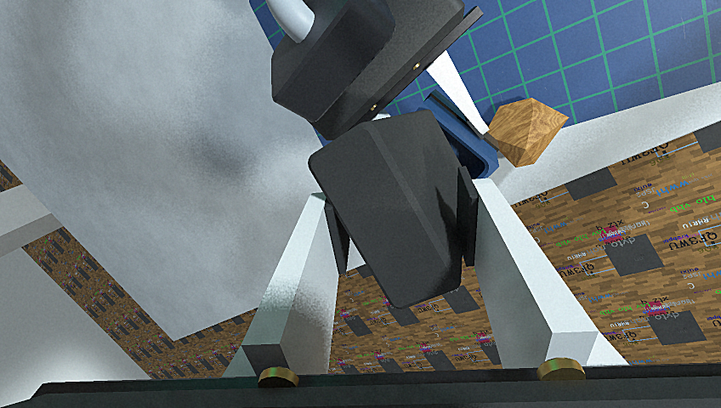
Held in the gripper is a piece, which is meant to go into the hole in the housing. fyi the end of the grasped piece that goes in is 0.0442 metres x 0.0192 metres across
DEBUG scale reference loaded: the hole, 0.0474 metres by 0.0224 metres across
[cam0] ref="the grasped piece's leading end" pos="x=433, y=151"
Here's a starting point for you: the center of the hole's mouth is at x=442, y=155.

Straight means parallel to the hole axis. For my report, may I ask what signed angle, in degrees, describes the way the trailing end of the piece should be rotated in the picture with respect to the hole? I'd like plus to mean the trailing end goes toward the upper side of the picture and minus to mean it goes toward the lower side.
-6°
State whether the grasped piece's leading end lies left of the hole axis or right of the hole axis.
Left
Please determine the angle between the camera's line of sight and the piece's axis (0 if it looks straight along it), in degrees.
9
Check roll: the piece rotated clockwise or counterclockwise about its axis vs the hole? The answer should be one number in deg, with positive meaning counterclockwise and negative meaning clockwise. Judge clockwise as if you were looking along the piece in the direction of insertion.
-20
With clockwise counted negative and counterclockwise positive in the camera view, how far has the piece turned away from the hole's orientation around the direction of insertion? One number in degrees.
-20°
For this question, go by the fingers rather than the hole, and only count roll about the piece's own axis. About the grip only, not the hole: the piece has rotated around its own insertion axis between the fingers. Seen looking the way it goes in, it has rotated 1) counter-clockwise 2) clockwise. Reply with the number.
1
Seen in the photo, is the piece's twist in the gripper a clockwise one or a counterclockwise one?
It's a counterclockwise twist.
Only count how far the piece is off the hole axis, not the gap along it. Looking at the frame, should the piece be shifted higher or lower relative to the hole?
Lower
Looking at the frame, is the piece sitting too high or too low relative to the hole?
Too high
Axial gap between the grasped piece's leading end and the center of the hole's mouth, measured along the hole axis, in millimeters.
Hard to tell from nearly end-on: probably 0 to 21 mm. A side view would settle it.
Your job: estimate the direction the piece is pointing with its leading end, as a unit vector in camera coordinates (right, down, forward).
[0.28, -0.28, 0.92]
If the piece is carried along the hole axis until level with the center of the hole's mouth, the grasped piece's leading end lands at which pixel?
x=434, y=148
